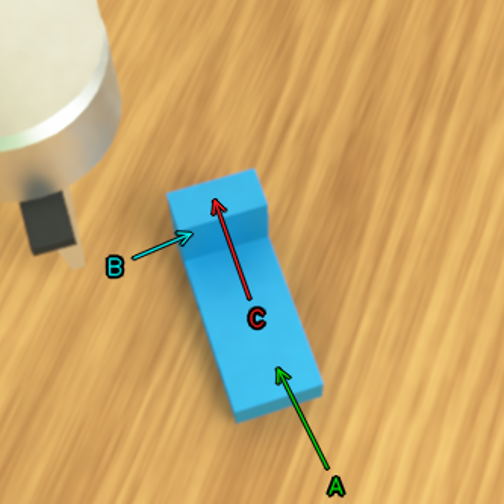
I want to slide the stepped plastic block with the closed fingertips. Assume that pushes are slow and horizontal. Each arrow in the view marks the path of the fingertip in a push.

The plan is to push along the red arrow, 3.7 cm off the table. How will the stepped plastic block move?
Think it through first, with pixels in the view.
The push goes from [249, 298] to [214, 200].
In the view, it goes mostly up.
The center of mass is at [239, 284]. Projected to the push's height, it's at [237, 263].
The push's line passes through the center of mass.
Pushing up, through the center of mass, slides it with almost no turn.
Answer: It slides along with almost no turn.
